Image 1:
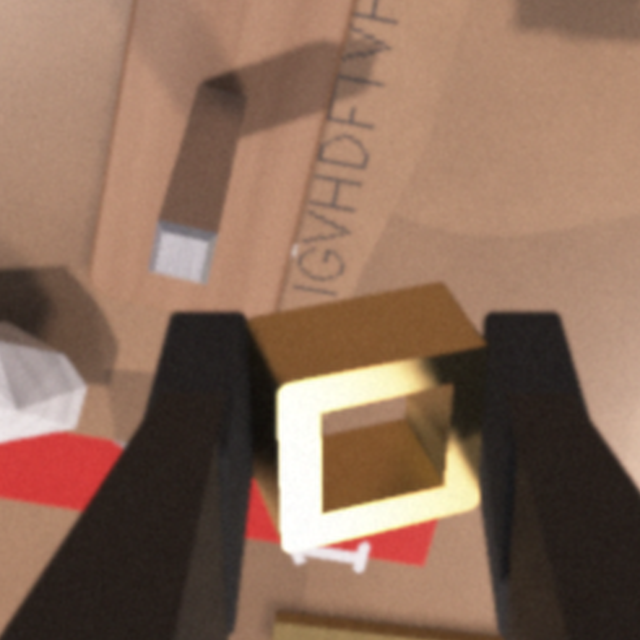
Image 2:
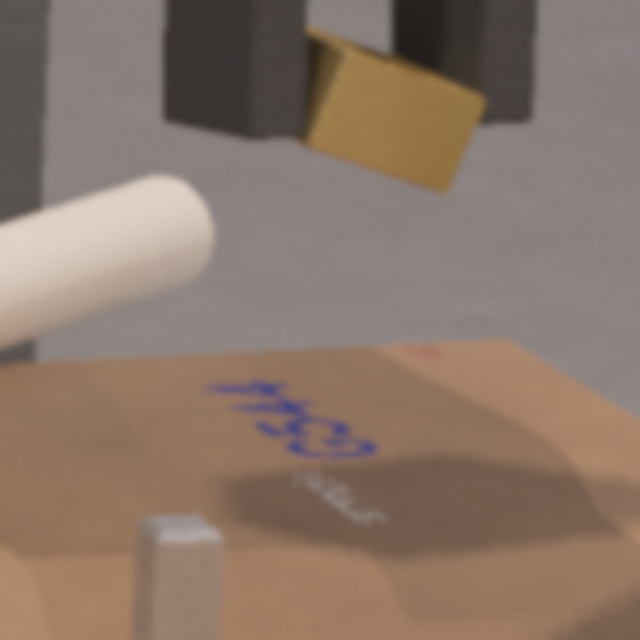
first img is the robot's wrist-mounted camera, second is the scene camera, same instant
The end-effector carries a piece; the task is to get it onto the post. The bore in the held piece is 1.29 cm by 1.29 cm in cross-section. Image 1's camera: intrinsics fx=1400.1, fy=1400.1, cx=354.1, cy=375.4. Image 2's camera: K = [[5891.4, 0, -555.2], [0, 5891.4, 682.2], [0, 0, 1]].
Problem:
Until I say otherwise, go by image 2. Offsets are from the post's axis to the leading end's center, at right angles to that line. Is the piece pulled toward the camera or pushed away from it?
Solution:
pushed
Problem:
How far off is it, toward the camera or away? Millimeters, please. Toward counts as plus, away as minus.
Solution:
-18 mm
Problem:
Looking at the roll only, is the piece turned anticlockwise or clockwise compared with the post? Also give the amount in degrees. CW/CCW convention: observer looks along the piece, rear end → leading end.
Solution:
14.1° anticlockwise
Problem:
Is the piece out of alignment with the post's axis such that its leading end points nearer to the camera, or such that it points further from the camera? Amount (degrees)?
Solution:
7.5° nearer
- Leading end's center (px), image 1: (346, 380)
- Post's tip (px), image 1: (181, 256)
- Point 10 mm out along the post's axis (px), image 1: (171, 297)
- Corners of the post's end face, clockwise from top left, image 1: (162, 232), (208, 242), (199, 281), (155, 271)
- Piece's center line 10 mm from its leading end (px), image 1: (380, 443)
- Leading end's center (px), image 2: (331, 148)
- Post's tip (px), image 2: (180, 523)
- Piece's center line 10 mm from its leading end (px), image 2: (366, 63)
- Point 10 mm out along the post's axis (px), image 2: (185, 435)
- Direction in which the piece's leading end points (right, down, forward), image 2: [-0.36, 0.91, 0.21]
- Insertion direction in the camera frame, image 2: [-0.01, 0.95, 0.30]
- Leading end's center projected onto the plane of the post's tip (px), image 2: (312, 486)
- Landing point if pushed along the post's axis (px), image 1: (354, 204)
